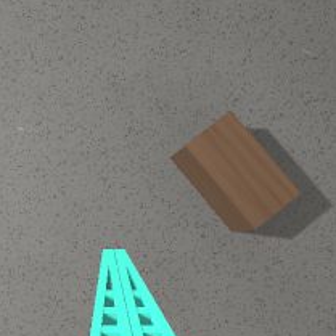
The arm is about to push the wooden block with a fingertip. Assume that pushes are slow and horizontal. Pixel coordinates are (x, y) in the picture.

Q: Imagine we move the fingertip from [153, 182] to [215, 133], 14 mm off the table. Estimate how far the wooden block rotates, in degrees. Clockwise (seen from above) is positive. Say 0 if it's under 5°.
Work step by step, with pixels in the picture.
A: In the picture, it goes mostly right.
The center of mass is at [230, 174].
The push's line passes above the center of mass.
Pushing right, above the center of mass, turns it clockwise.
Answer: 39
